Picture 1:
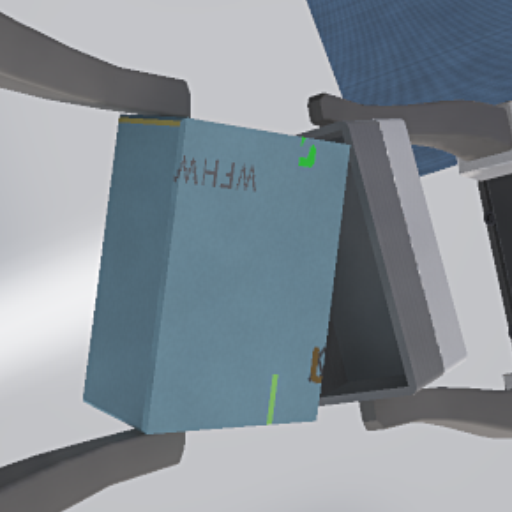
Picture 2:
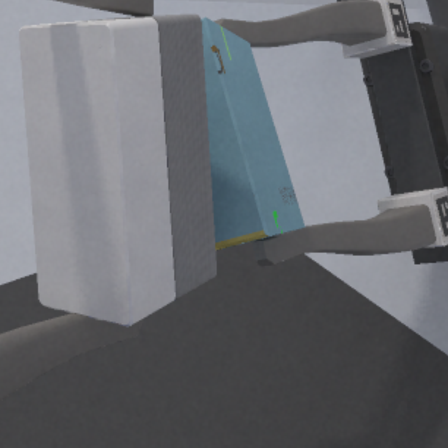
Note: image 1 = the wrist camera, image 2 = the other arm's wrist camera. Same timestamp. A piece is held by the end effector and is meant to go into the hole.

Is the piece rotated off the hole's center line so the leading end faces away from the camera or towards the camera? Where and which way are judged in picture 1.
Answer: towards
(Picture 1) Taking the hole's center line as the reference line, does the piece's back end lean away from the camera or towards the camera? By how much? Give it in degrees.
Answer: 13.5° away
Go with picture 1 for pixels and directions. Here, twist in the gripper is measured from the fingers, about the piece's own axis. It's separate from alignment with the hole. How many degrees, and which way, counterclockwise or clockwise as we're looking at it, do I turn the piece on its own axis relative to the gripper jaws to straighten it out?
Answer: 5.8 degrees counterclockwise
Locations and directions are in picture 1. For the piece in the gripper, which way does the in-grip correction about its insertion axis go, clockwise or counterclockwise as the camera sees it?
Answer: counterclockwise
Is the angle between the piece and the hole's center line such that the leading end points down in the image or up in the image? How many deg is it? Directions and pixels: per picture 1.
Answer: 14.2° down
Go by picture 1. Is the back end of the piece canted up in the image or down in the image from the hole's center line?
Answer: up
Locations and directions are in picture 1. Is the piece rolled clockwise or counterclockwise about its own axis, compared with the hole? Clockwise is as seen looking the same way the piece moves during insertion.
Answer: clockwise
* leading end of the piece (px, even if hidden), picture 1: x=299, y=274
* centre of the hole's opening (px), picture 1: x=330, y=265
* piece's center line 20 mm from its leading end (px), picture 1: x=211, y=269
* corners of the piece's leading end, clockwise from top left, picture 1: x=282, y=143, x=349, y=148, x=317, y=416, x=252, y=391
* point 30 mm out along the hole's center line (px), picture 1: x=245, y=292
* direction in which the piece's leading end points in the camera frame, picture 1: [0.79, 0.12, 0.60]
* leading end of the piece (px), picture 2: x=195, y=135
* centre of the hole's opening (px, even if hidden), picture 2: x=162, y=144
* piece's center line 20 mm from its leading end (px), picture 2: x=223, y=139
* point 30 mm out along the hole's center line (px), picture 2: x=239, y=120
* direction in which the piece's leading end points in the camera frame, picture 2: [-0.40, -0.14, -0.91]
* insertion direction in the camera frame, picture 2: [-0.61, 0.09, -0.78]
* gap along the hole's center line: 12 mm
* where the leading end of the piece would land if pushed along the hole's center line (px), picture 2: x=162, y=145
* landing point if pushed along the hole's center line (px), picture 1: x=329, y=264
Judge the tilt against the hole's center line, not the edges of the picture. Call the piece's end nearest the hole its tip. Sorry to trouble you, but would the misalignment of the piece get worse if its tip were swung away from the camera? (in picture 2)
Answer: No
